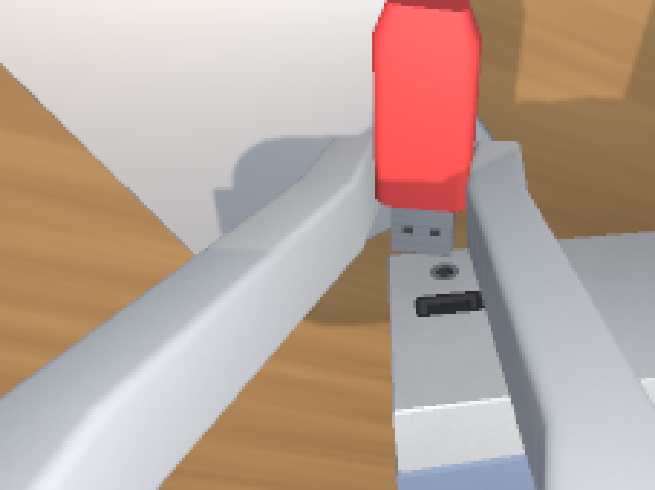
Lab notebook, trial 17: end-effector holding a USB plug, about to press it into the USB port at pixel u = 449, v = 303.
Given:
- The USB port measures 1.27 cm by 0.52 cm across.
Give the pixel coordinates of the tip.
(422, 247)

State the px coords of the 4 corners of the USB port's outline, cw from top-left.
(418, 299), (477, 293), (480, 307), (420, 314)

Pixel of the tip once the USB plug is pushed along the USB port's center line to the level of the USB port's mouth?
(427, 313)

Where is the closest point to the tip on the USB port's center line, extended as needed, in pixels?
(446, 238)

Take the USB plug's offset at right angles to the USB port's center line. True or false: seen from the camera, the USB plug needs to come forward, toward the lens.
False

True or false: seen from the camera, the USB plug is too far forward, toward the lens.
True

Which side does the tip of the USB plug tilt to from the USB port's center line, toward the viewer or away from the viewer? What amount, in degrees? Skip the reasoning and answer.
away, 5 deg

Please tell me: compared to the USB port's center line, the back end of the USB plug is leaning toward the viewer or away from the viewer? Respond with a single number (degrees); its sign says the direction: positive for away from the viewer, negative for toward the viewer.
-5

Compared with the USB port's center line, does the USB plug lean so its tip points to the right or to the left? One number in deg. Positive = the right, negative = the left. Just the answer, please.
-4

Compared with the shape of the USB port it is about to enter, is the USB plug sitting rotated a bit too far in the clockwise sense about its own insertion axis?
Yes

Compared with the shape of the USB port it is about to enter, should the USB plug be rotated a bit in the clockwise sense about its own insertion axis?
No
